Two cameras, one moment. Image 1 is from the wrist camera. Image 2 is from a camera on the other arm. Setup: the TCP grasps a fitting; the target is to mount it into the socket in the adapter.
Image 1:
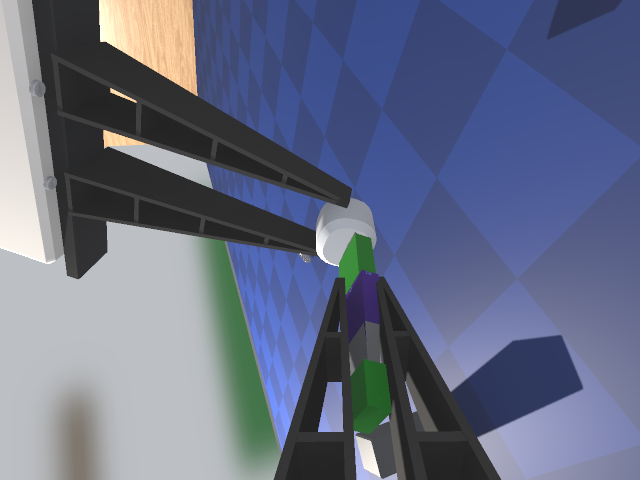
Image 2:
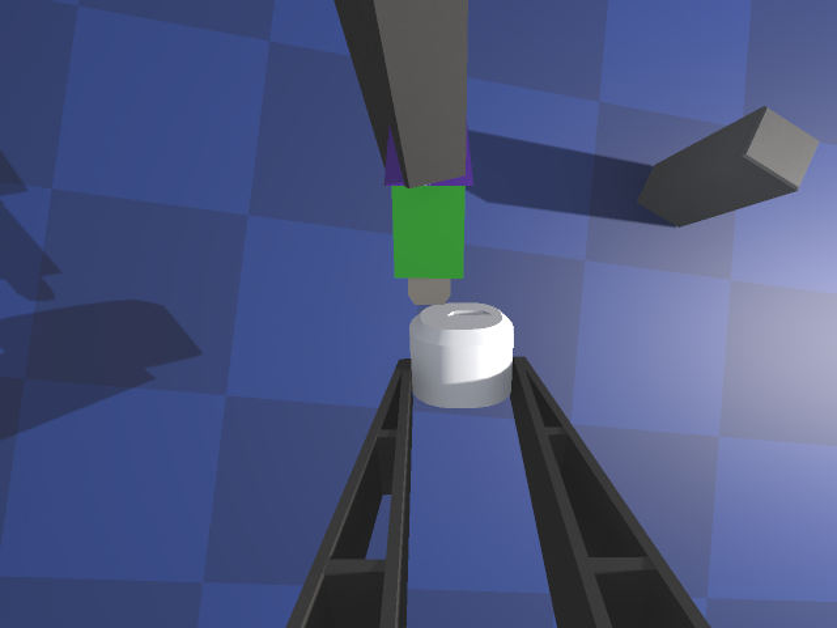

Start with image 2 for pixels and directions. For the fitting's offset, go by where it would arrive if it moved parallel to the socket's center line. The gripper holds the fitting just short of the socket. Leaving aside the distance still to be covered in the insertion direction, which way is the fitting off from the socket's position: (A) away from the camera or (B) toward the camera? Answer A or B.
B
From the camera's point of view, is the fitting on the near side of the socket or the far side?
The near side.
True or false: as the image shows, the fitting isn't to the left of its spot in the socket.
False
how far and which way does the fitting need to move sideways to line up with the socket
8 mm right
